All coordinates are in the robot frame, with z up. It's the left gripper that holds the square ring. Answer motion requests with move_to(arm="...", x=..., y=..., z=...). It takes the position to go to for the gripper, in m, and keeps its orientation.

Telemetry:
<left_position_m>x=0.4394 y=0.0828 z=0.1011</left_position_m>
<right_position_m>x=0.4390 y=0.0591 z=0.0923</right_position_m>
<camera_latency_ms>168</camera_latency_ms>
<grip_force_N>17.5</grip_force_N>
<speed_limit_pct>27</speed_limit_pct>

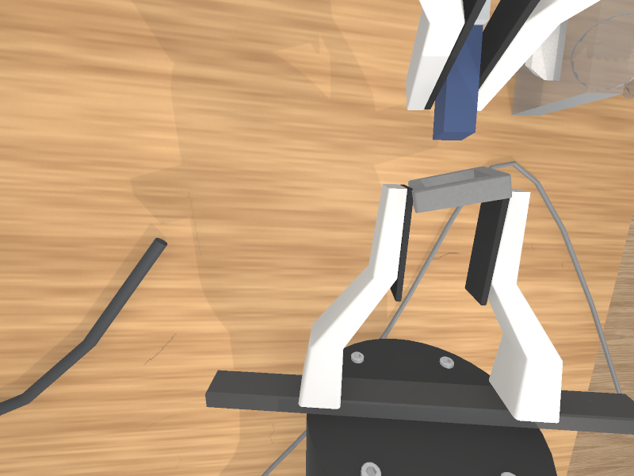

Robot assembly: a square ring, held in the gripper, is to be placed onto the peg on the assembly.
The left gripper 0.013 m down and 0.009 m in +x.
move_to(arm="left", x=0.4484, y=0.0828, z=0.0881)
